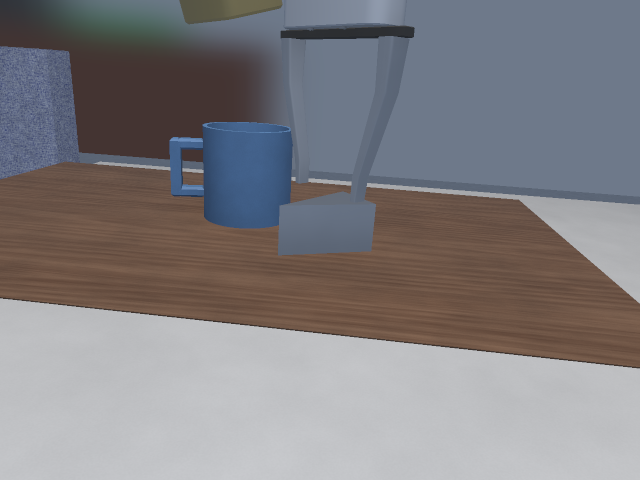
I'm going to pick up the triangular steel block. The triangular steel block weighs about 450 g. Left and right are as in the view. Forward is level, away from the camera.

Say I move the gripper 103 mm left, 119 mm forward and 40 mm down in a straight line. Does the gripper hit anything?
Yes
